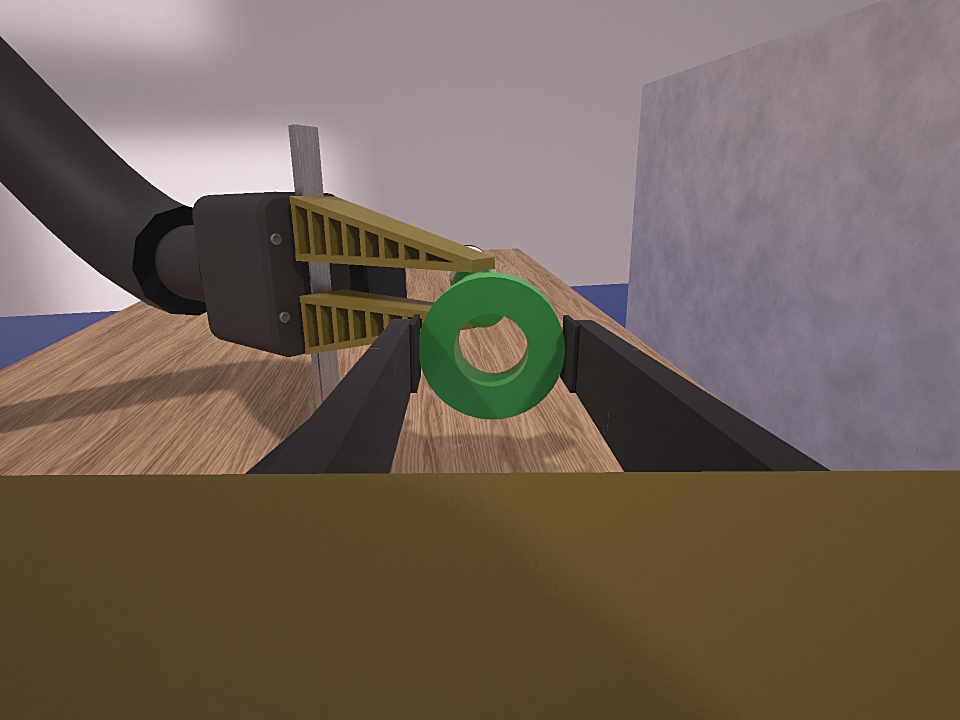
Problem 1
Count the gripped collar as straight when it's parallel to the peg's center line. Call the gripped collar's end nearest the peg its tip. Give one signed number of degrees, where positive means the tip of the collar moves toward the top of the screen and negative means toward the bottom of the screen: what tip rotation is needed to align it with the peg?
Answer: 2
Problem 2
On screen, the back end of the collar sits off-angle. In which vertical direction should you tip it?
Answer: Down
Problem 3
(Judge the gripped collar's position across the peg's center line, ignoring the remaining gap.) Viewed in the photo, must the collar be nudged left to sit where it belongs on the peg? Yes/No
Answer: Yes
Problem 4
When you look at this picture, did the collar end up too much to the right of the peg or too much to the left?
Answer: right
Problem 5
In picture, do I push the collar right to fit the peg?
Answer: No
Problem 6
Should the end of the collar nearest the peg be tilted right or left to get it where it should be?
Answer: left
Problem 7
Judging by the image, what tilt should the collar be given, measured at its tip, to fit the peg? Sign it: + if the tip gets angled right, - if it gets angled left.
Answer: -8°
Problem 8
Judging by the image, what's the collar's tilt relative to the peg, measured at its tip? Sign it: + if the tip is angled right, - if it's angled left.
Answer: 8°
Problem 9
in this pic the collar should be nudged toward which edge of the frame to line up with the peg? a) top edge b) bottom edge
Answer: a
